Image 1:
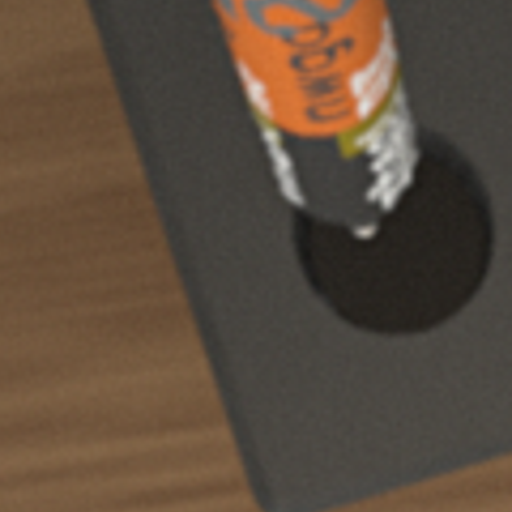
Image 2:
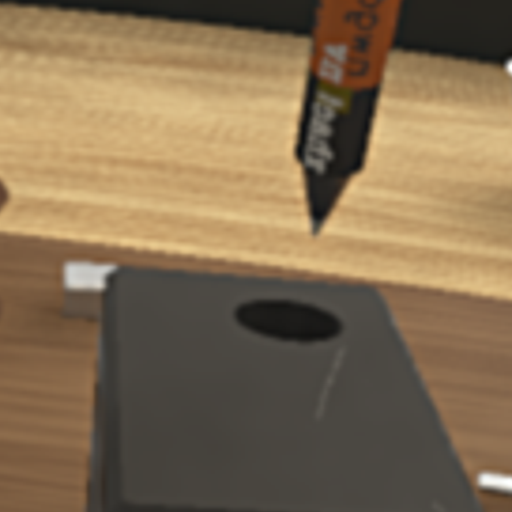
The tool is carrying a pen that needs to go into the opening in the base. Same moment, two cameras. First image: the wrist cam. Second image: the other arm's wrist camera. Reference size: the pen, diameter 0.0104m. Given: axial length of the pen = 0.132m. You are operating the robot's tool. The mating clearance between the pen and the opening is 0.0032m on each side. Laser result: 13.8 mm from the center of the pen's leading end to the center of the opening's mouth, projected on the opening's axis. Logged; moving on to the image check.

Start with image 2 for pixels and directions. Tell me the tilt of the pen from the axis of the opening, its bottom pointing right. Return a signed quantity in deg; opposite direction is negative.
-2
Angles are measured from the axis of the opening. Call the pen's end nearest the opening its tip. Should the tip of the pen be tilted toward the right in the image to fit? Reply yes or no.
yes
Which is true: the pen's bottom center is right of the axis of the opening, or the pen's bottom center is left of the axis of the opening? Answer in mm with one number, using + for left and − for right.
-2.1
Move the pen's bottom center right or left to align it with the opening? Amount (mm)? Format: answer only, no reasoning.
left, 2.1 mm
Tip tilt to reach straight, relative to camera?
19° toward the camera.
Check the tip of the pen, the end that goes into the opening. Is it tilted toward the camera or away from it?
Away from it
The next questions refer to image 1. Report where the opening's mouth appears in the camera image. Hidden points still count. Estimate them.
(393, 229)
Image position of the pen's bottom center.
(365, 228)
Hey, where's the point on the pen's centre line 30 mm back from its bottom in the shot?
(315, 50)
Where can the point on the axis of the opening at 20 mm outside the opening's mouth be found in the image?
(390, 217)
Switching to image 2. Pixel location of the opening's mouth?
(288, 320)
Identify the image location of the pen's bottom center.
(314, 234)
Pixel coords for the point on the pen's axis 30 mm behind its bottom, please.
(347, 61)
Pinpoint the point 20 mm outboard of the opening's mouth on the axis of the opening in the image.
(305, 192)
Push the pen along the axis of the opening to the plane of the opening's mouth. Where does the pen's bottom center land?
(302, 321)
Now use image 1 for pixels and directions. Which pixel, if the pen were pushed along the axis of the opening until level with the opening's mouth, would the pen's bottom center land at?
(369, 235)
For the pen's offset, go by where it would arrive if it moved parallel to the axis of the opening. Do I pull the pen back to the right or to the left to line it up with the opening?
right
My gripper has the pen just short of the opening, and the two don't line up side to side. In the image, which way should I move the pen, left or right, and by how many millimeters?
Right, 2.0 mm
